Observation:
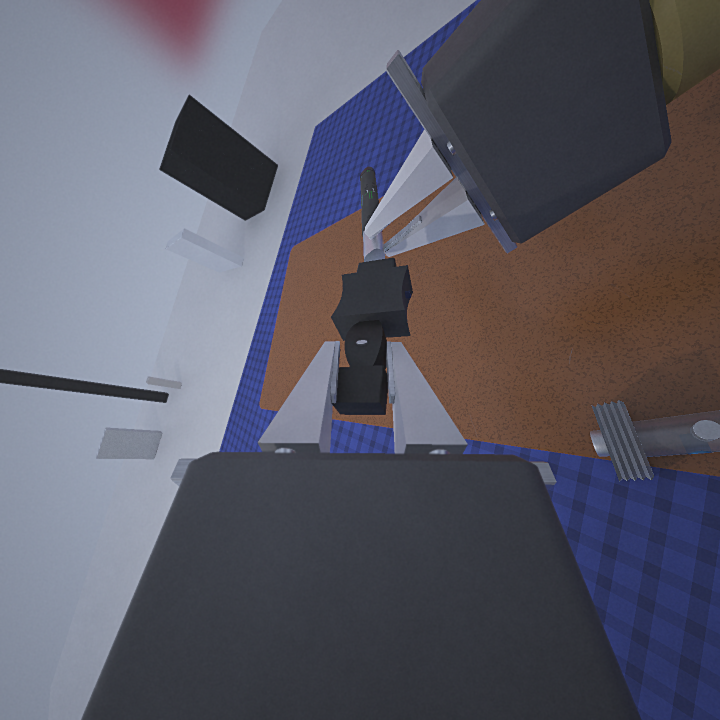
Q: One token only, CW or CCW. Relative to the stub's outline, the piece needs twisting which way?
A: CCW
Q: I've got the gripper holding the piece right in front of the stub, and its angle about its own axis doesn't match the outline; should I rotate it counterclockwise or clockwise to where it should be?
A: Rotate it 29° counterclockwise.
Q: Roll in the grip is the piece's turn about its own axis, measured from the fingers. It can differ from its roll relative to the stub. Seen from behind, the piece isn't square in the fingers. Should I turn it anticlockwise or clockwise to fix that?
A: clockwise
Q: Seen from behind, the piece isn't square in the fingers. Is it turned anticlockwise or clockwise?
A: anticlockwise
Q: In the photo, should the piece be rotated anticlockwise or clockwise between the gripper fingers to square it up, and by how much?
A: It should be rotated 16° clockwise between the fingers.
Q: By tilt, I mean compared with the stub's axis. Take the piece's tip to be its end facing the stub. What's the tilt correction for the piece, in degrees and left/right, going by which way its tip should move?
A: 9° left
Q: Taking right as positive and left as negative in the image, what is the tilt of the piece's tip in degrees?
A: 9°
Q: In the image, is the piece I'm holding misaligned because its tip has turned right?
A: Yes
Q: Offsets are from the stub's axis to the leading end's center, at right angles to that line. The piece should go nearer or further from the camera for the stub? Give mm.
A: Further, 1.6 mm.
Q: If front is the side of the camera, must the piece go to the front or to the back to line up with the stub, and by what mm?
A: To the back, 1.6 mm.
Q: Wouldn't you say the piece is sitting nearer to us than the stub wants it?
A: Yes
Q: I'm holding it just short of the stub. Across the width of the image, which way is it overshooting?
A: To the right.
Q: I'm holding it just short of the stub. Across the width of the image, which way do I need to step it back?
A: To the left.
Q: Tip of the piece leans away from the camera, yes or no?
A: No
